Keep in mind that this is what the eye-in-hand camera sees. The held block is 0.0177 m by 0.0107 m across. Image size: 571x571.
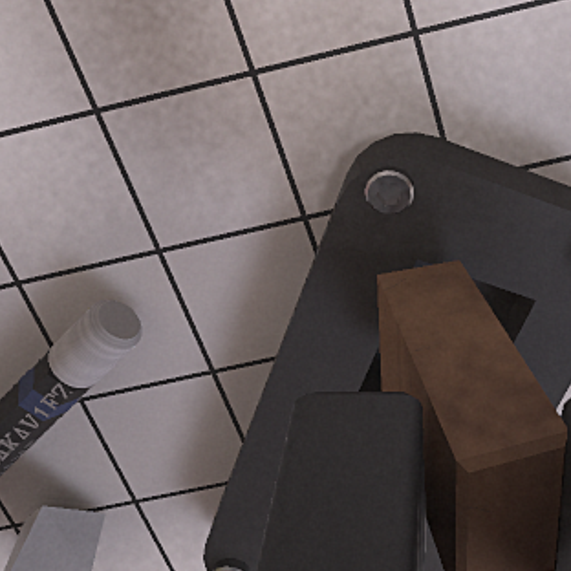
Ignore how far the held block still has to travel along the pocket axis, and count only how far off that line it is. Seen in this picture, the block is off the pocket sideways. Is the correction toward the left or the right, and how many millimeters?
Toward the right, 3 mm

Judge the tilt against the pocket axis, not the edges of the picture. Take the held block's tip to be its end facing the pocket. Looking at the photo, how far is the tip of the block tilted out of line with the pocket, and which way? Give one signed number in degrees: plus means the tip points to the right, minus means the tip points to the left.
-17.9°

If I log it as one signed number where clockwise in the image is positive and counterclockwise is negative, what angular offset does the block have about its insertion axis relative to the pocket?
-22.1°

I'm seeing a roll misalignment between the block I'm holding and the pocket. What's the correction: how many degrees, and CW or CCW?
22.1° CW

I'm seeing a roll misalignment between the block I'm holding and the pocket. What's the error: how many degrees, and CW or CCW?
22.1° CCW

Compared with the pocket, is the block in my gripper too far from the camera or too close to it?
It's too close to the camera.

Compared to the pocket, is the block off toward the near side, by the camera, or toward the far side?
Toward the near side, 7 mm.
